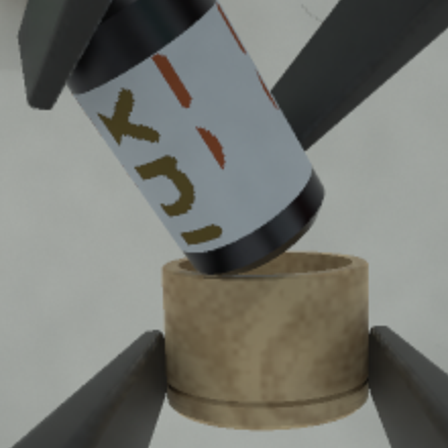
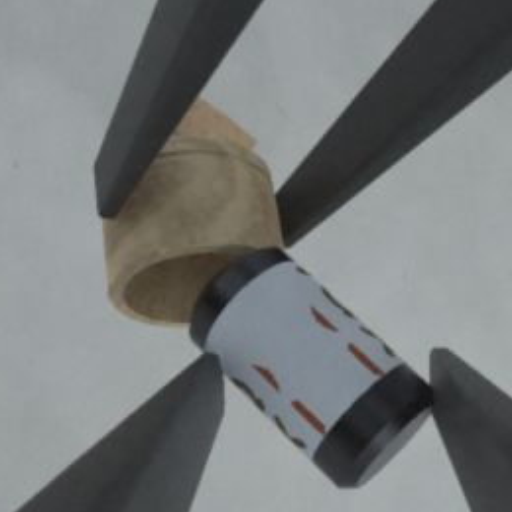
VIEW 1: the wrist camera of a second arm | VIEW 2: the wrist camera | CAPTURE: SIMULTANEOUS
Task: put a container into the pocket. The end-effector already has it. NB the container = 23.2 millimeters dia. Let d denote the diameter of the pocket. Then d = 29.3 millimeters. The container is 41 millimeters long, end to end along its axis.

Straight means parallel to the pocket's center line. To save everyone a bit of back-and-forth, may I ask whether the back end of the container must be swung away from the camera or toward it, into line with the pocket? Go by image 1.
Away

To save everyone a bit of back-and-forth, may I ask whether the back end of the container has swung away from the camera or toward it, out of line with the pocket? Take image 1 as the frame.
Toward

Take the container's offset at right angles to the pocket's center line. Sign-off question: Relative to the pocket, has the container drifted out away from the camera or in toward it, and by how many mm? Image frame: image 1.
In toward the camera, 11.4 mm

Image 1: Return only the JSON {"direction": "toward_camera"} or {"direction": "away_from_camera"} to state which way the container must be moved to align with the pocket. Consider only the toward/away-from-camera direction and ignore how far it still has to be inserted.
{"direction": "away_from_camera"}

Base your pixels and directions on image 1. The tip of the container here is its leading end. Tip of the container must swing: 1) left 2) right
1
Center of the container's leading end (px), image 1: (263, 235)
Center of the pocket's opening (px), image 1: (265, 262)
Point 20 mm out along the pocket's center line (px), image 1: (262, 140)
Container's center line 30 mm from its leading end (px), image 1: (154, 62)
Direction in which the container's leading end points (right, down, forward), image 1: [0.50, 0.73, 0.46]
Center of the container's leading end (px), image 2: (231, 290)
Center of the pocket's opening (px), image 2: (200, 290)
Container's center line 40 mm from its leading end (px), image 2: (391, 443)
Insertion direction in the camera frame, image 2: [-0.17, -0.92, 0.36]
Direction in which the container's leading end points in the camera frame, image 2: [-0.70, -0.66, 0.25]
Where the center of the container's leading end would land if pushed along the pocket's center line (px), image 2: (227, 262)
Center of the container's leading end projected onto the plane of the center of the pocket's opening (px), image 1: (264, 271)

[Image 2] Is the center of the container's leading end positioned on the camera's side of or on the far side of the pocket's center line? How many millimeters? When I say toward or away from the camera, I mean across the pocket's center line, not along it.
Camera's side, 9.8 mm

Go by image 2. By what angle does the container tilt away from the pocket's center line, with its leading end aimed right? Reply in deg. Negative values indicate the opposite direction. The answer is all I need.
-35

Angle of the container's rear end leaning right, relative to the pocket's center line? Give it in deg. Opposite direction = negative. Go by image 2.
35
